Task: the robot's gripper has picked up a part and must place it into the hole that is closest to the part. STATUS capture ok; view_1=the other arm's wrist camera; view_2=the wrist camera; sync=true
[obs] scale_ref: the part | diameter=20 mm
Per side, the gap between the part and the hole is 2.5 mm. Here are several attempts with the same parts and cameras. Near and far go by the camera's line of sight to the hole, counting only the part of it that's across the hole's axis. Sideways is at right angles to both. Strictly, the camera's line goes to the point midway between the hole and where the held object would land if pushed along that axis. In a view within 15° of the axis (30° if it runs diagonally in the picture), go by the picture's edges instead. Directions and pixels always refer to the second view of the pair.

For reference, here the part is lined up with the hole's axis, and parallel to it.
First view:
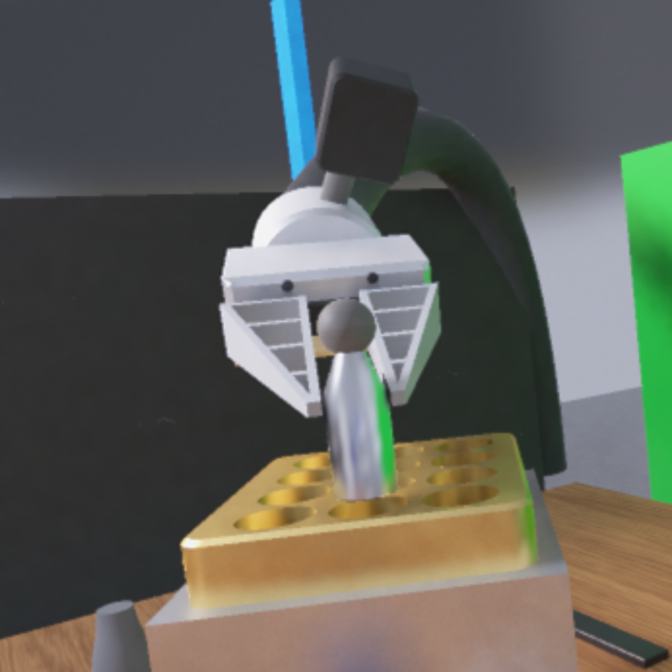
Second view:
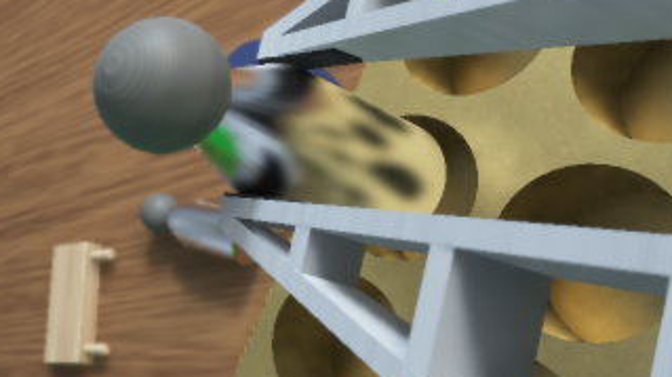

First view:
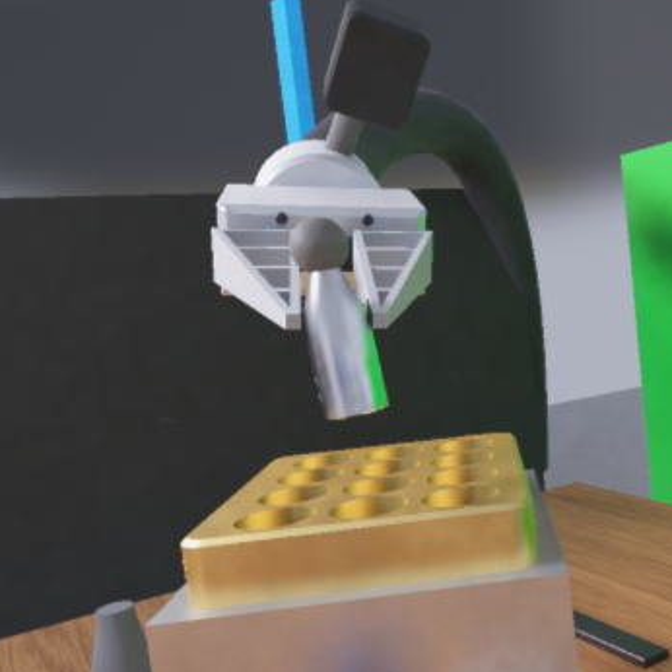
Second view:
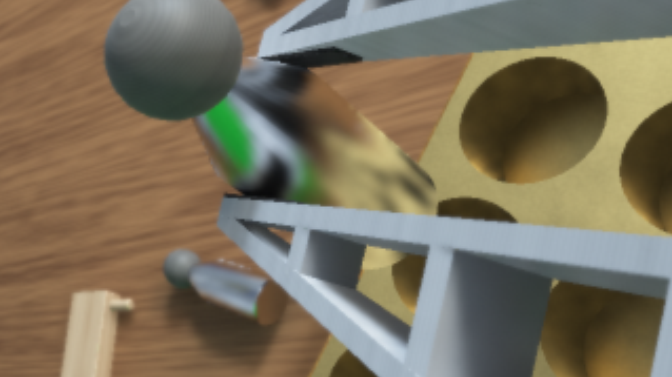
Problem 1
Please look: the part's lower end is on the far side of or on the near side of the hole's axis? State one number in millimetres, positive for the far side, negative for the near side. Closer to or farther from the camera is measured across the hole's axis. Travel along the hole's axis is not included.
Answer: -1.9
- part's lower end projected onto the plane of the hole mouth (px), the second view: (467, 263)

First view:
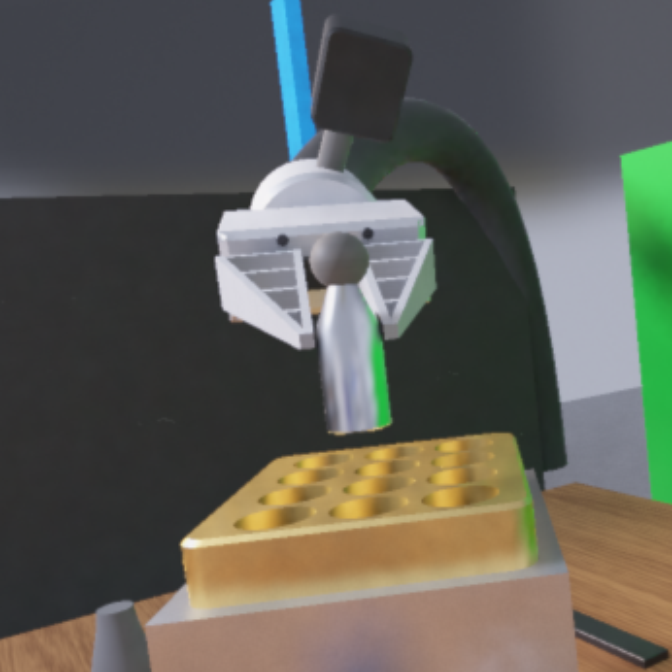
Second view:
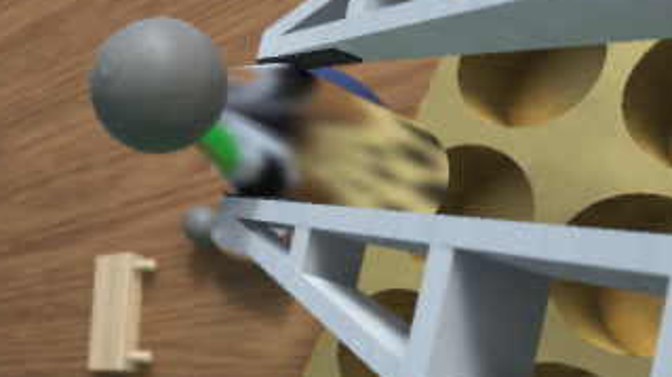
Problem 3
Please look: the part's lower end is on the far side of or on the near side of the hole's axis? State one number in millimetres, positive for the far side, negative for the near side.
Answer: -2.0
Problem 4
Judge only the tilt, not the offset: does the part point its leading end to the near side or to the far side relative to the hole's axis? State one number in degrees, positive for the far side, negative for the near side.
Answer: +0.1
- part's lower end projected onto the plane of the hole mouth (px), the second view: (471, 213)

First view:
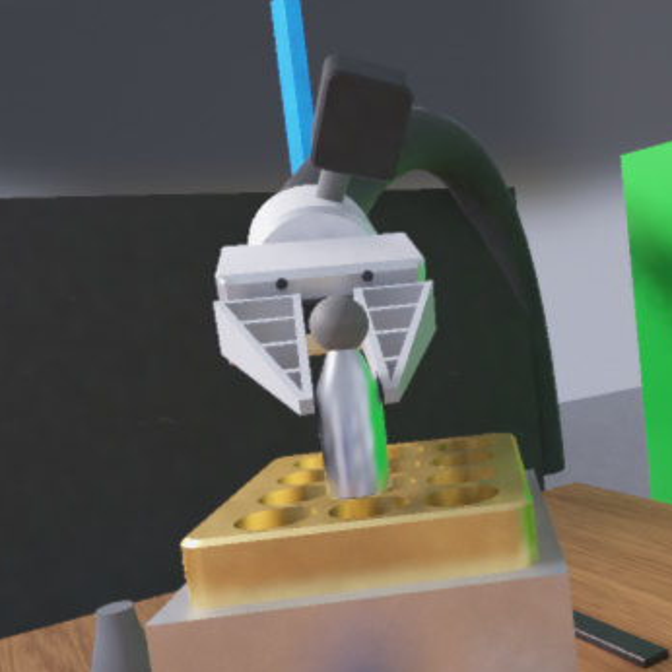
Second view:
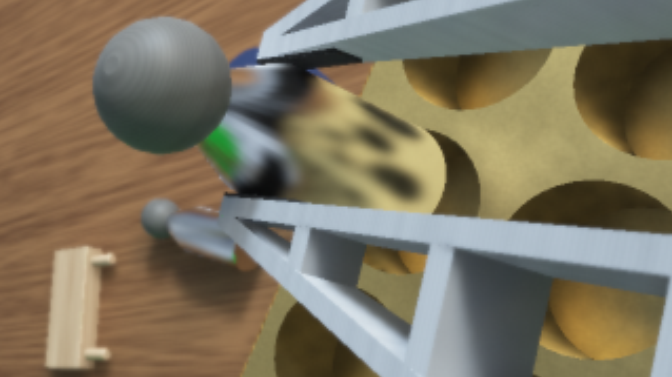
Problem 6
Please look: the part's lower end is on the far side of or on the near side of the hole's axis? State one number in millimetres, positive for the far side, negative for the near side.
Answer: +0.8
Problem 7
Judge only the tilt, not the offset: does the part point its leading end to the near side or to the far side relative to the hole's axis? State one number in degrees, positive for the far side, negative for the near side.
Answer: 0.0
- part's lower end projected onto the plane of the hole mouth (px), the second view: (405, 187)

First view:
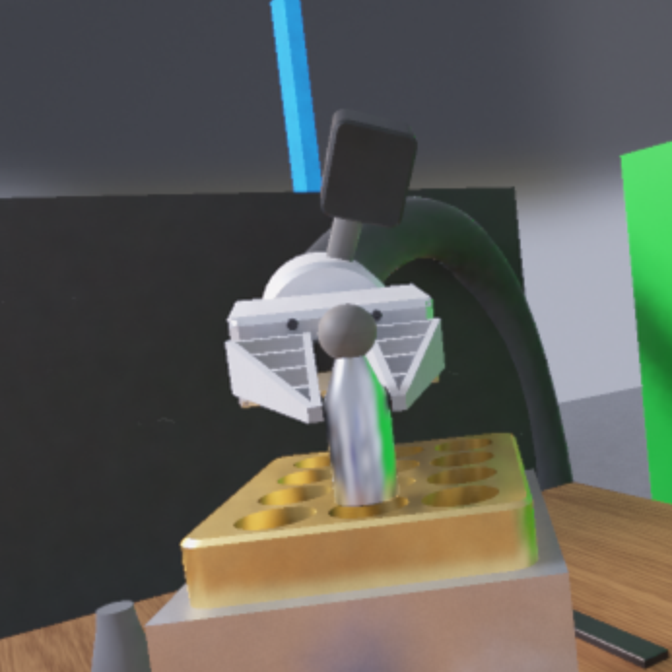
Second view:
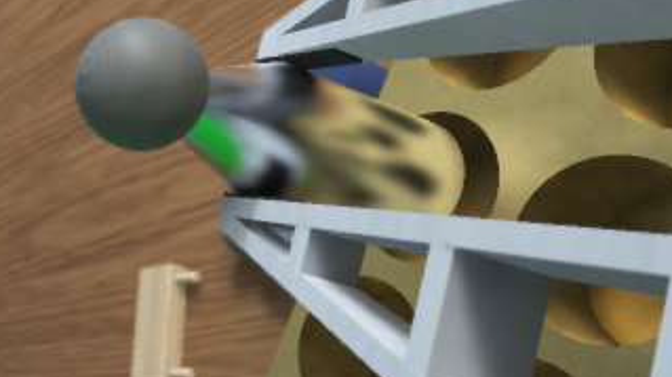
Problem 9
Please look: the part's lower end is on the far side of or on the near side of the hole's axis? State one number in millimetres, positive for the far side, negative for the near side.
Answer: +0.7
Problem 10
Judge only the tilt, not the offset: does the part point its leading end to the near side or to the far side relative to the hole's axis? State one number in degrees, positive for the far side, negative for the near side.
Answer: 0.0
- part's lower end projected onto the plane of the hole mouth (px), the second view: (420, 186)

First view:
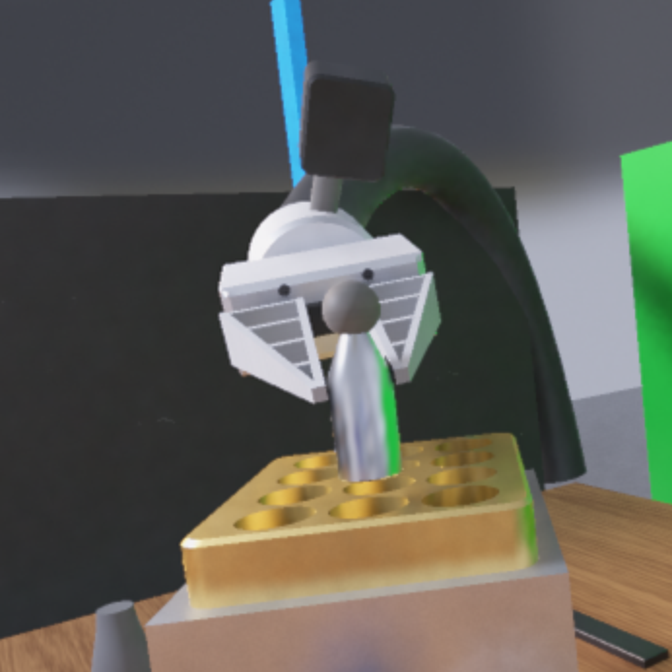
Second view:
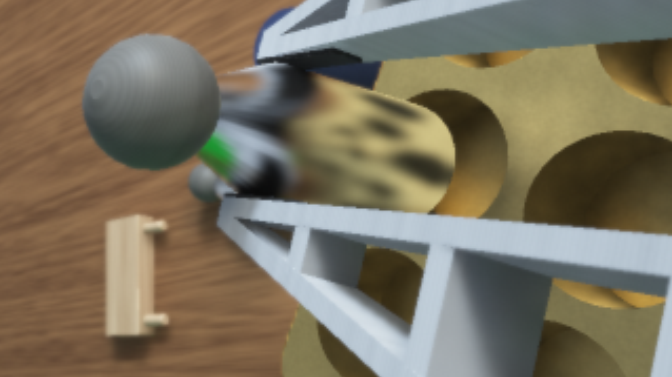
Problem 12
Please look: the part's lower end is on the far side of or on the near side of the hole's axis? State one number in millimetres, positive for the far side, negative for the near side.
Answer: -0.8
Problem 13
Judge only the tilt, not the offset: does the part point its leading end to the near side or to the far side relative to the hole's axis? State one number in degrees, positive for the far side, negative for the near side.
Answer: +0.4
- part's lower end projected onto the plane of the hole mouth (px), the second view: (433, 172)
